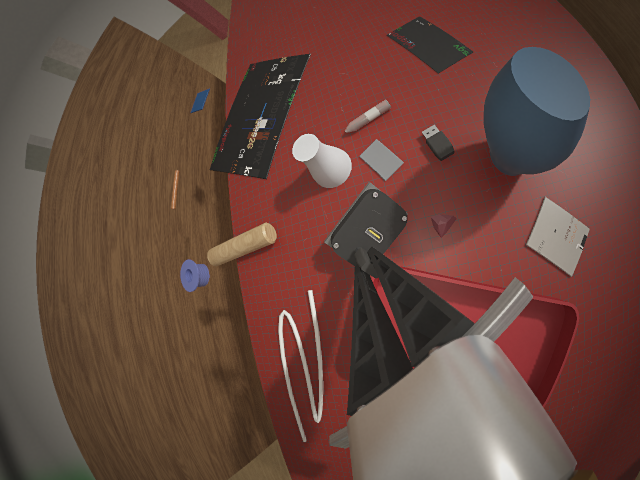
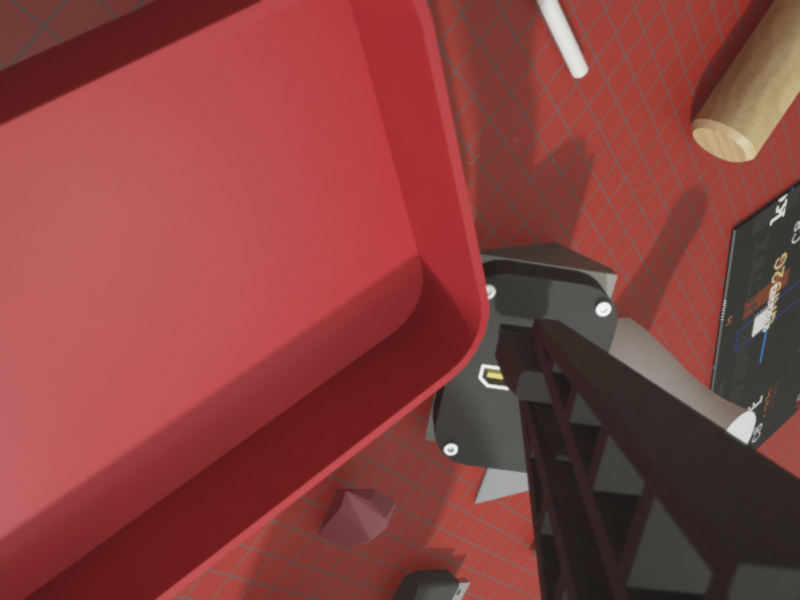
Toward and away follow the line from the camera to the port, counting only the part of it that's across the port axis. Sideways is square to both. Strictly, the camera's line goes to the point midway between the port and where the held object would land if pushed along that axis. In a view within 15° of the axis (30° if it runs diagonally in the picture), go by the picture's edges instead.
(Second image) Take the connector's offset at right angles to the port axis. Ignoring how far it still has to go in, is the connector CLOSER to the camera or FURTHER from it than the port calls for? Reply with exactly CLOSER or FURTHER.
CLOSER
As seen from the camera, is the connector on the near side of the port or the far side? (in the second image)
near
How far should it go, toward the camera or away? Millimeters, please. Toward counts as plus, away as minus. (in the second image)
-13.8 mm
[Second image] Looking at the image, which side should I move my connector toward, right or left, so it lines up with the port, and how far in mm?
Left, 8.1 mm
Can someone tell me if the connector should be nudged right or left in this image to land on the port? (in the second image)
It should be nudged left.
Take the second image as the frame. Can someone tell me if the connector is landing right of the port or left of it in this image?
It's landing right of it.
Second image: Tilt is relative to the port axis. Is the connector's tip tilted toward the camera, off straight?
No.
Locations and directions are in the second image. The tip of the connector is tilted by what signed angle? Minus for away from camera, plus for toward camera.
-2.4°
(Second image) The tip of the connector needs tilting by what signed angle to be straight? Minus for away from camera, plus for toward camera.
+2.4°
